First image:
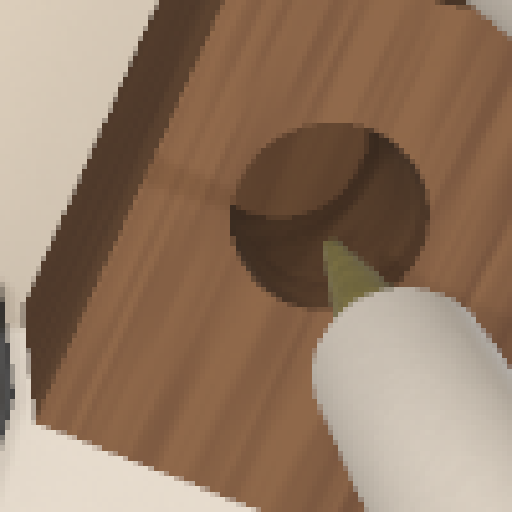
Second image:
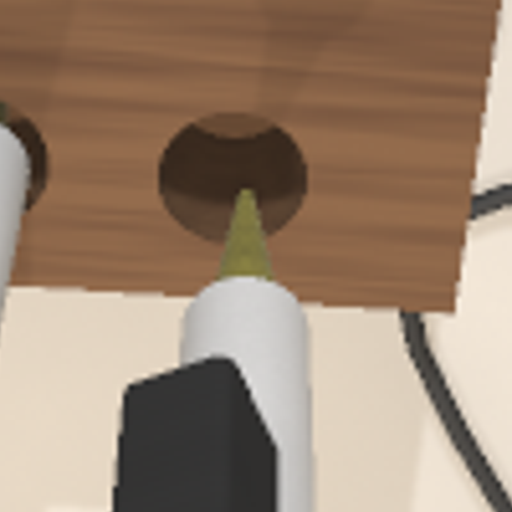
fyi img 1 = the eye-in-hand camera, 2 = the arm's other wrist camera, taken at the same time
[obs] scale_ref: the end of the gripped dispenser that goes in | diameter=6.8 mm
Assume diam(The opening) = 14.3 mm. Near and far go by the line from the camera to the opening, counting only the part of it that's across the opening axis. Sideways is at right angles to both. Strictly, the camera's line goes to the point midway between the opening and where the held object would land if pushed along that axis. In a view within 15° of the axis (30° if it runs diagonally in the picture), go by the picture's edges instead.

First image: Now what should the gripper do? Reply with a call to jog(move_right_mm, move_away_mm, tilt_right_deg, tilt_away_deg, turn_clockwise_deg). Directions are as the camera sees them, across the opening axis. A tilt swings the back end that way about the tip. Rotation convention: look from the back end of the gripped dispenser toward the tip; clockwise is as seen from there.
jog(0.9, -0.9, 0, 0, 0)
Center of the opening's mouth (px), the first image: x=329, y=217
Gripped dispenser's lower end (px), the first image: x=332, y=247
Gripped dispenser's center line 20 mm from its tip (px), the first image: x=391, y=352
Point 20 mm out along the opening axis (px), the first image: x=387, y=315
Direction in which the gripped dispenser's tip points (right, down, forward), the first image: [0.05, -0.21, 0.98]
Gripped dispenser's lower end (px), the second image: x=246, y=195
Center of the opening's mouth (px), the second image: x=232, y=179
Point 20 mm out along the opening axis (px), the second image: x=230, y=290
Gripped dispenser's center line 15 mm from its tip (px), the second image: x=245, y=279
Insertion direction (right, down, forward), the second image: [0.00, -0.54, 0.84]
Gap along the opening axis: 3.2 mm
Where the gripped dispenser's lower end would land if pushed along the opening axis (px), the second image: x=246, y=179
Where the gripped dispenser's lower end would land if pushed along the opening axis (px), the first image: x=323, y=233
